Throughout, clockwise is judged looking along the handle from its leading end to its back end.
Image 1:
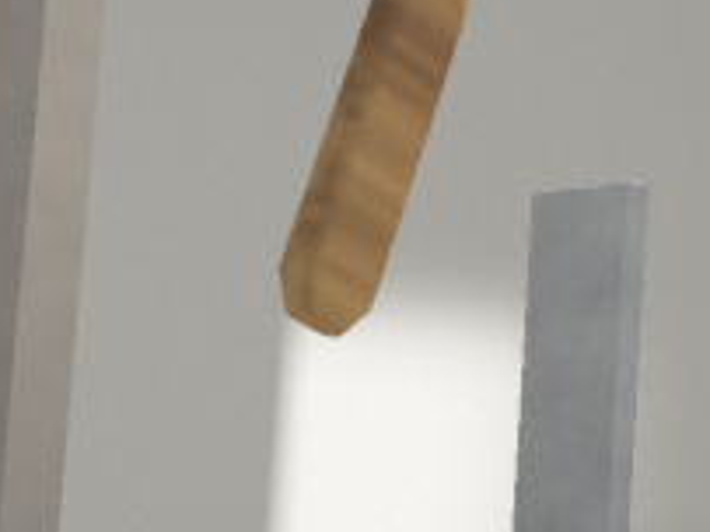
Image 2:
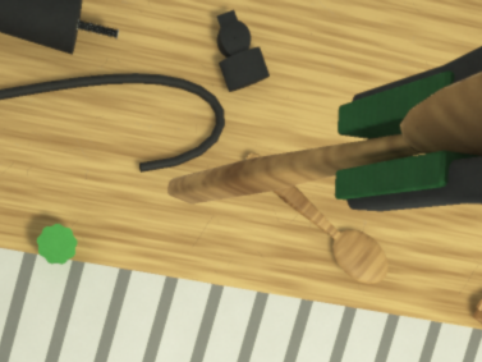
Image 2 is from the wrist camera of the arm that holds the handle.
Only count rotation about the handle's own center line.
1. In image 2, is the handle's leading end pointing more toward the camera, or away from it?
away
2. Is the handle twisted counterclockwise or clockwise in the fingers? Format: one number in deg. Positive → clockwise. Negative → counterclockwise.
-16
